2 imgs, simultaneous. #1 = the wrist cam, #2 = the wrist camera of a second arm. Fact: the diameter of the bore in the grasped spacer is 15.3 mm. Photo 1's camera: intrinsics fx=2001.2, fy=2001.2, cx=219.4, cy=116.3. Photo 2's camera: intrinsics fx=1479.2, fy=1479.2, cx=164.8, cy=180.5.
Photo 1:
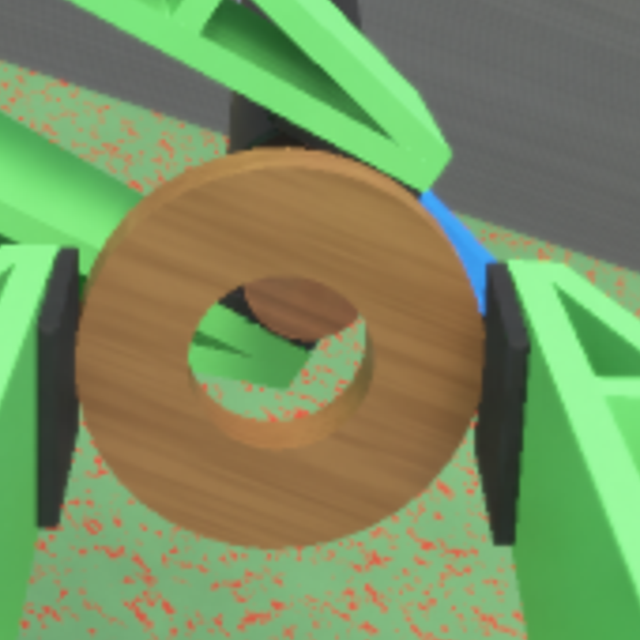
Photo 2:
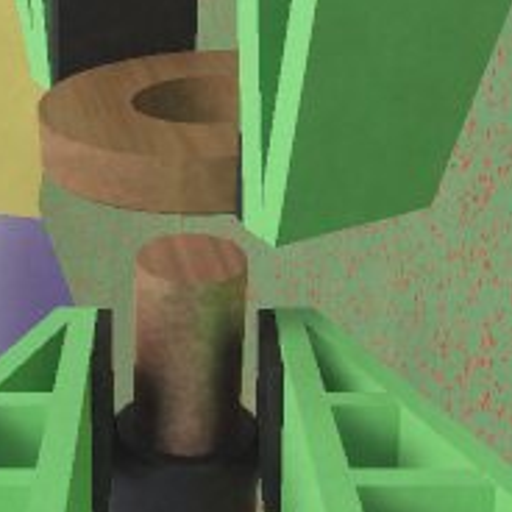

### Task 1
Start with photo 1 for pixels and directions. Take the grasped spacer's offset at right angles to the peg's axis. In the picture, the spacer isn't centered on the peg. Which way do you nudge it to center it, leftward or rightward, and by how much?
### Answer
Rightward, 3 mm
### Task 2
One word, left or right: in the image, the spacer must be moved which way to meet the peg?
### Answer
right
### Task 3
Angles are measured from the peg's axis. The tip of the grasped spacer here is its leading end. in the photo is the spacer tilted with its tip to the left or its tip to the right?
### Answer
left
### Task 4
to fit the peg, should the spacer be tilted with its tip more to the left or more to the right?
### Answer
right
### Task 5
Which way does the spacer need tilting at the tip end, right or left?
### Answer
Right
